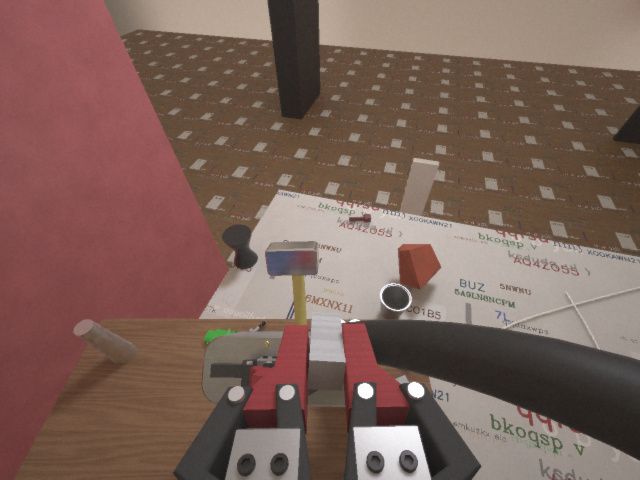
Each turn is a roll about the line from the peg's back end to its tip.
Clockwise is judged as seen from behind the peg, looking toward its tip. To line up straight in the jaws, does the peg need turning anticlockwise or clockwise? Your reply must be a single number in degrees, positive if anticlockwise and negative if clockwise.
5.6

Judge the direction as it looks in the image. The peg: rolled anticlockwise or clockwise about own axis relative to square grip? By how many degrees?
5.6° clockwise

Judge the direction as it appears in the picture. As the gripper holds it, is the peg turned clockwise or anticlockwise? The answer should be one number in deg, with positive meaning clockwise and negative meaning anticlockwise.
5.6
